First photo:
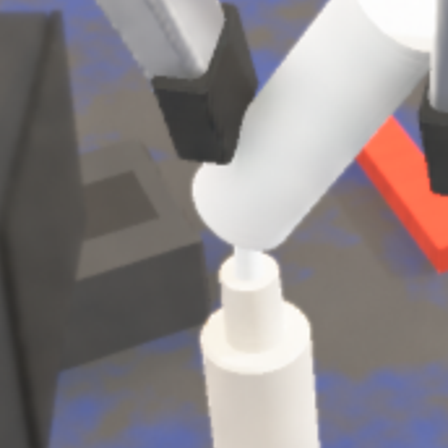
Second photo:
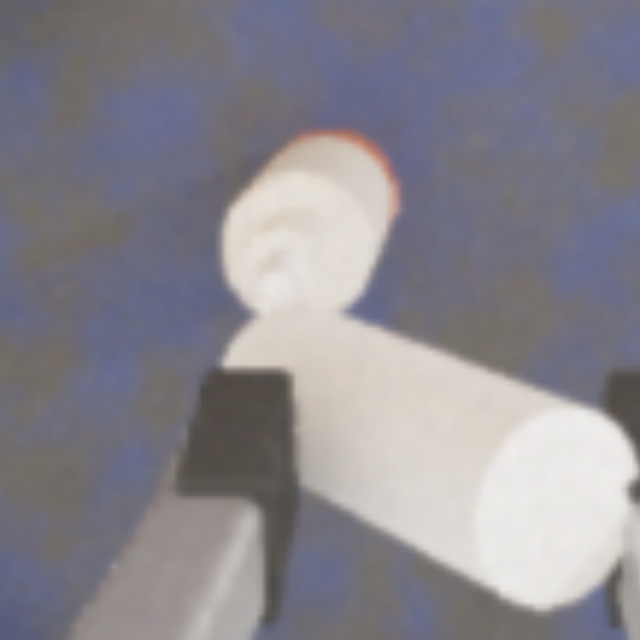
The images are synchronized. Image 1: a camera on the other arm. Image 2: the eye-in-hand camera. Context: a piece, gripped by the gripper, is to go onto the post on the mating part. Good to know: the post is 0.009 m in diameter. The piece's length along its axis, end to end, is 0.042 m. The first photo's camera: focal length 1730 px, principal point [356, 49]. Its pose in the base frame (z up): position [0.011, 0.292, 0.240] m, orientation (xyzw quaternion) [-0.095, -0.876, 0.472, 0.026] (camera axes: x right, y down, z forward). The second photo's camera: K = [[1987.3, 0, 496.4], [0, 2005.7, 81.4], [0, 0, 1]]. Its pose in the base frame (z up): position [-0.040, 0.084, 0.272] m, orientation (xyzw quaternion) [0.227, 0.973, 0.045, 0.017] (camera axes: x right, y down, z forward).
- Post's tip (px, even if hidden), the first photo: [244, 229]
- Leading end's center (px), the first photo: [240, 206]
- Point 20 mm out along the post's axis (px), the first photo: [232, 110]
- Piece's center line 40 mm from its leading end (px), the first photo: [399, 12]
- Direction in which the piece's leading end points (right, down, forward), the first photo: [-0.50, 0.62, 0.60]
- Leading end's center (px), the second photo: [289, 382]
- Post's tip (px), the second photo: [274, 285]
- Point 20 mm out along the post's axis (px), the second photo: [245, 333]
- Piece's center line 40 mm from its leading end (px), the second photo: [546, 501]
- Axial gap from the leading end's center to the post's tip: 9.8 mm
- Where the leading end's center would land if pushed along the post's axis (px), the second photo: [301, 357]
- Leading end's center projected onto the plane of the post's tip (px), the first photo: [246, 263]
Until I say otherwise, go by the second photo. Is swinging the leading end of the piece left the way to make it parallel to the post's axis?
No
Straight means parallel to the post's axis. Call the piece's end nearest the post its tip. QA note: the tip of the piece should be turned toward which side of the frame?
Right
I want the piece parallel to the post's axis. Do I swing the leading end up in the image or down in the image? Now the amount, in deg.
Down, 0.6 deg
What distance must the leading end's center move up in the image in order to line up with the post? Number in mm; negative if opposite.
6.7
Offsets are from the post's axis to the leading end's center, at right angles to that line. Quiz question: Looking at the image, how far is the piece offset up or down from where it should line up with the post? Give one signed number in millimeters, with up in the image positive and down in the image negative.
-6.7 mm
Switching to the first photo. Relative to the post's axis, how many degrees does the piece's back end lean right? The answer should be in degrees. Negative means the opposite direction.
31.2
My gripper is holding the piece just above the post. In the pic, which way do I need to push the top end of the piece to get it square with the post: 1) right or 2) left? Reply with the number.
2
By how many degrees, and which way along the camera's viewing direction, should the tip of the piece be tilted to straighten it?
15.0° toward the camera
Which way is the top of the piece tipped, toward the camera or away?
toward
